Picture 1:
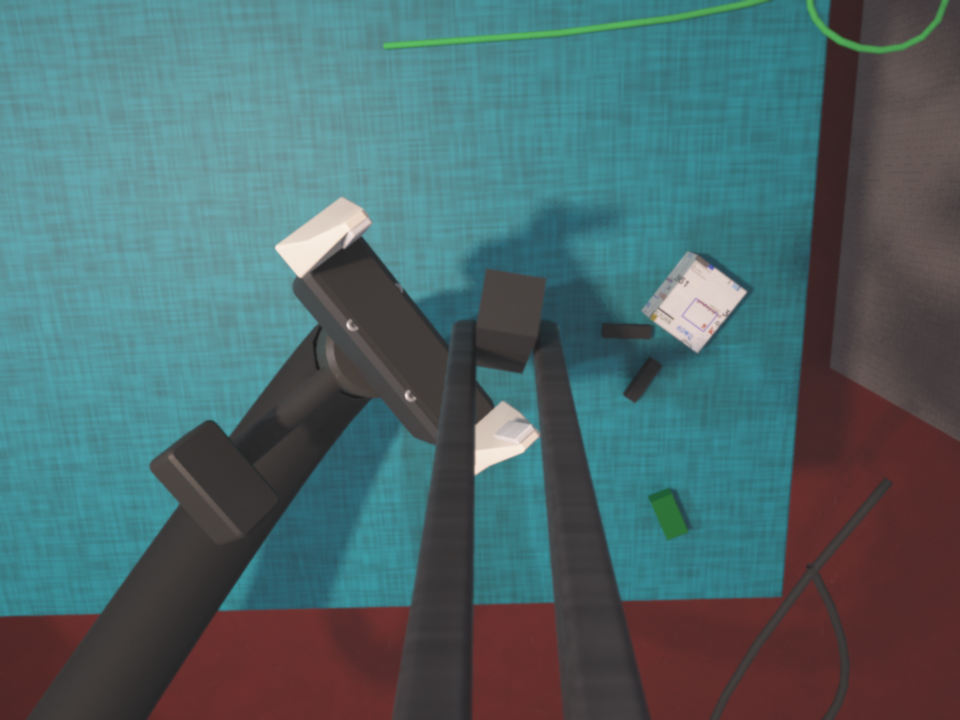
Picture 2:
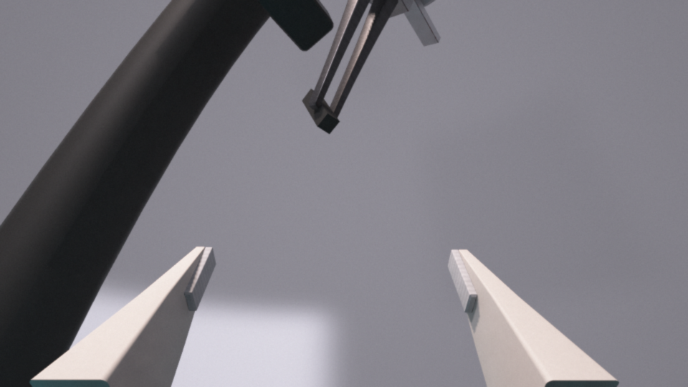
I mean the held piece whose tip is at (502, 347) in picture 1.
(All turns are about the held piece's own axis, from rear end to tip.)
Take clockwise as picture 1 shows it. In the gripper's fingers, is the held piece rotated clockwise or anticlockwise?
clockwise

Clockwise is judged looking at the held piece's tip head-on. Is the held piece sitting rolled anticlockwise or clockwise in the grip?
anticlockwise

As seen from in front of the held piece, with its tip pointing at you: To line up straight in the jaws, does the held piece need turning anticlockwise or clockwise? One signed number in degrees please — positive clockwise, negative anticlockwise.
9

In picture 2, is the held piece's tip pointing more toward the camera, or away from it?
toward
